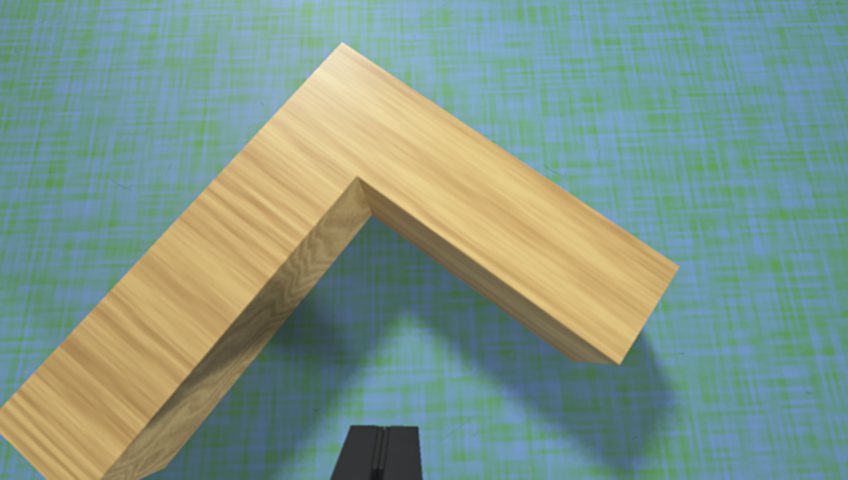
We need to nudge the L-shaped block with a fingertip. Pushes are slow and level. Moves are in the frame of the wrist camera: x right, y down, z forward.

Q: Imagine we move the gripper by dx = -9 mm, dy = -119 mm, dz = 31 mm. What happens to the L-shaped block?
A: It slides, and turns counterclockwise by about 30° (seen from above).

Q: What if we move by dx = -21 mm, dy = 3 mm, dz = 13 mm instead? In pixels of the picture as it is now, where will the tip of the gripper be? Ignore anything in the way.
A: (317, 432)

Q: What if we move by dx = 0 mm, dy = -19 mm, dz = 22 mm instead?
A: (390, 347)

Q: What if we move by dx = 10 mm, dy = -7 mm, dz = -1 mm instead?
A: (423, 415)

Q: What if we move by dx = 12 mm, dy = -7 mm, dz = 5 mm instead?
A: (429, 406)
